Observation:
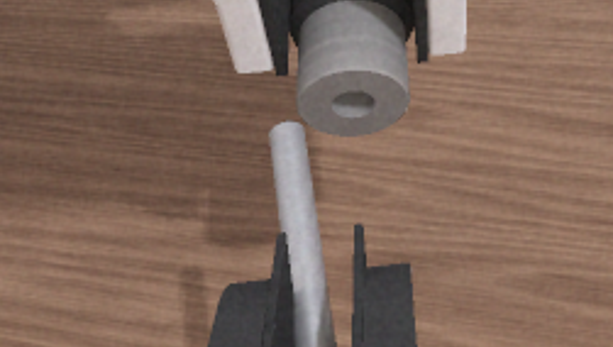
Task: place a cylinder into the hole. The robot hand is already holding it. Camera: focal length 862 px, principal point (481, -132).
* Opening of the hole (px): (353, 104)
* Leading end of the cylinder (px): (286, 129)
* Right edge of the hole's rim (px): (375, 104)
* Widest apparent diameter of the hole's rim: 44 px
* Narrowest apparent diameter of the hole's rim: 26 px
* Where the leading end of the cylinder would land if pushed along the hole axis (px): (288, 79)
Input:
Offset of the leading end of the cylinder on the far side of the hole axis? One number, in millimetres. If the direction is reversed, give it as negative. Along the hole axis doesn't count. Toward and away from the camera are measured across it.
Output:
-6.0
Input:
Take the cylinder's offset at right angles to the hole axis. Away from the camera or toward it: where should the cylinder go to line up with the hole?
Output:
Away from it
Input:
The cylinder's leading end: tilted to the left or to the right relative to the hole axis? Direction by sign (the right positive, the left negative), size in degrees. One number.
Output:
-9
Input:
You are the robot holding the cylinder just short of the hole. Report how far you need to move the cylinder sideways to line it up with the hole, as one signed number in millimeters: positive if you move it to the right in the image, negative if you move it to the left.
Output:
+8.8 mm
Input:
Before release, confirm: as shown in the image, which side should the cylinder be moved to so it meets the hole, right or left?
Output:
Right
